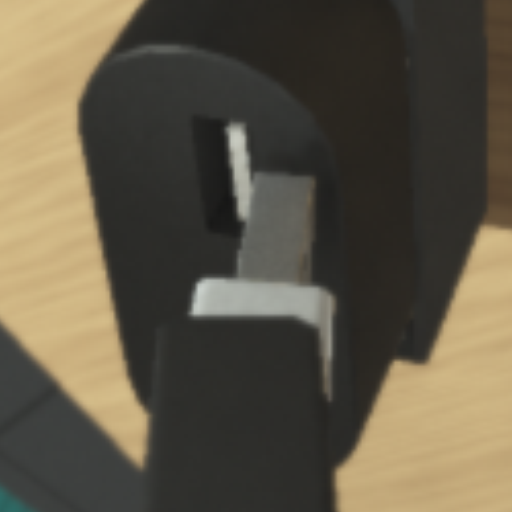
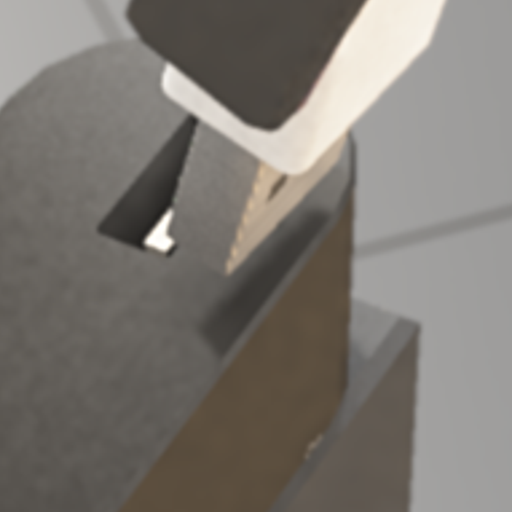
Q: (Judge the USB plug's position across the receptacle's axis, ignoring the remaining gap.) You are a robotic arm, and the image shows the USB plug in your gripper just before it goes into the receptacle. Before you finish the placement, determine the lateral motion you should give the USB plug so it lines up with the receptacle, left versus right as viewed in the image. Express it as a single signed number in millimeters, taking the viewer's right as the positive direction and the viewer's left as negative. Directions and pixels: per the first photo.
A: -5.6 mm
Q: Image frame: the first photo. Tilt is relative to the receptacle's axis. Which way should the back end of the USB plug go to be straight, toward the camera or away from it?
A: Away from the camera, by 5°.
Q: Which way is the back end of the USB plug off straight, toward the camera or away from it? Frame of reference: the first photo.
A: Toward the camera, by 5°.
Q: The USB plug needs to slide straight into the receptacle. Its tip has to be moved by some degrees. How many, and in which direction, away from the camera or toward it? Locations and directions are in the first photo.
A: 5 degrees, toward the camera.
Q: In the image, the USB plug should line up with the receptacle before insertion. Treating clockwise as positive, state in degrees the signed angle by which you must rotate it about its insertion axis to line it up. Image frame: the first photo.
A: -5°
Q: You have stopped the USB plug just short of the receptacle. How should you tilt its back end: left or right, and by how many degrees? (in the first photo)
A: Left, 13°
